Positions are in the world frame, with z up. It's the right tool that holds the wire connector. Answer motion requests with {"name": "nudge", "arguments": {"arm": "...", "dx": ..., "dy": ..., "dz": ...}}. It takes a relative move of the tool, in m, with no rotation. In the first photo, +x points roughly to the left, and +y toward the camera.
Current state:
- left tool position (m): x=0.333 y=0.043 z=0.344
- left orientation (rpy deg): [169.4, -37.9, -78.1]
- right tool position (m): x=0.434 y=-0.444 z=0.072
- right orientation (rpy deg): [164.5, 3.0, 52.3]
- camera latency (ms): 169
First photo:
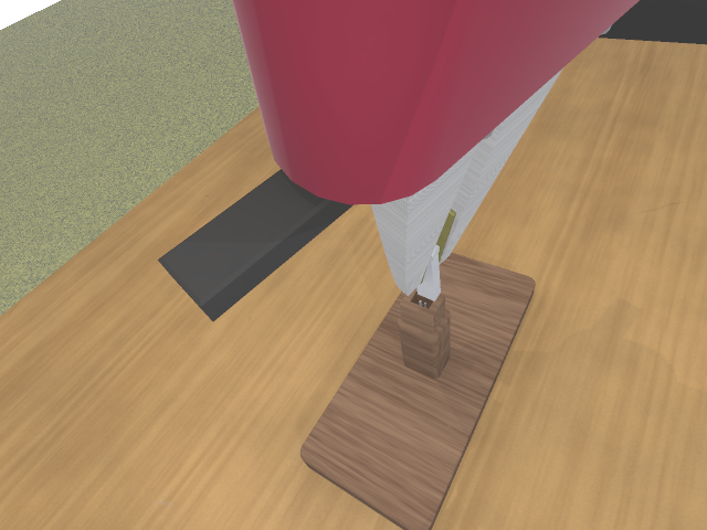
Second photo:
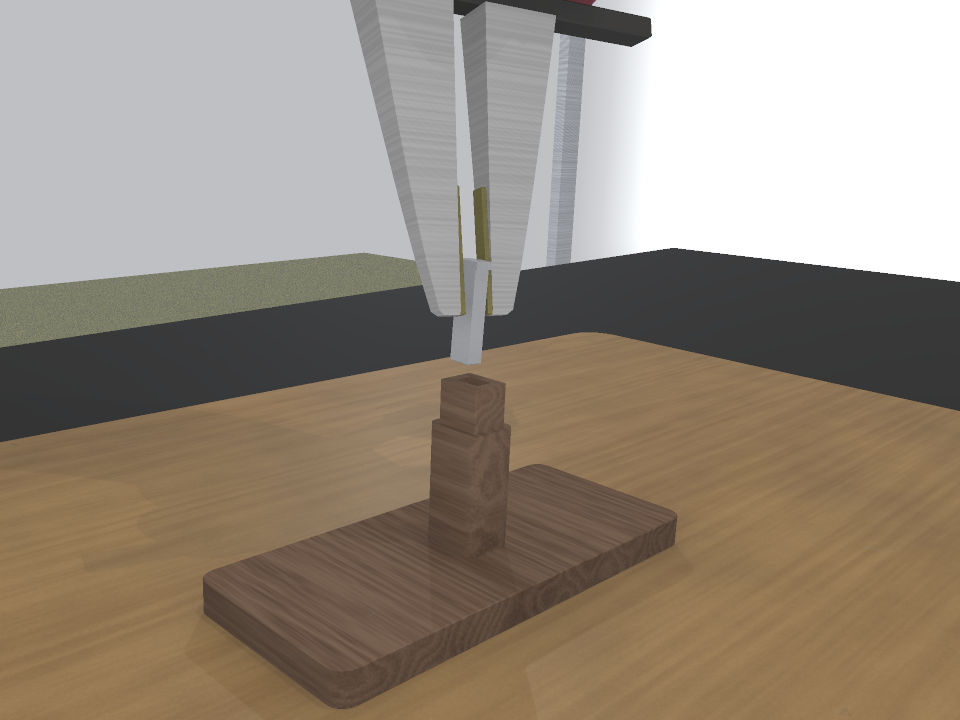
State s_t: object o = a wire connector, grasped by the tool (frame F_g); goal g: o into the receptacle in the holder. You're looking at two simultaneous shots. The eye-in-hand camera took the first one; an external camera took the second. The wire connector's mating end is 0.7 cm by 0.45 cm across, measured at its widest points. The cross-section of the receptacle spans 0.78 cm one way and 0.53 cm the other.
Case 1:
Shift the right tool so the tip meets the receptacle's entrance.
{"name": "nudge", "arguments": {"arm": "right", "dx": 0.003, "dy": -0.001, "dz": -0.005}}
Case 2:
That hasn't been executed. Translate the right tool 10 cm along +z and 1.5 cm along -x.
{"name": "nudge", "arguments": {"arm": "right", "dx": -0.015, "dy": 0.000, "dz": 0.100}}
